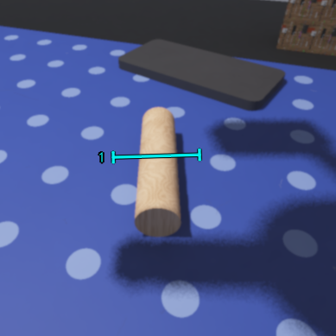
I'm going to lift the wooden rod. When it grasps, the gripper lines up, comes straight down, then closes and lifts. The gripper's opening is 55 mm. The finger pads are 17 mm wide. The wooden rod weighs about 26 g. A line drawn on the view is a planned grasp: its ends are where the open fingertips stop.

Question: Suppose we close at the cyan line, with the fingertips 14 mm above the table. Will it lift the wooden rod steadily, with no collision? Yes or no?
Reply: Yes
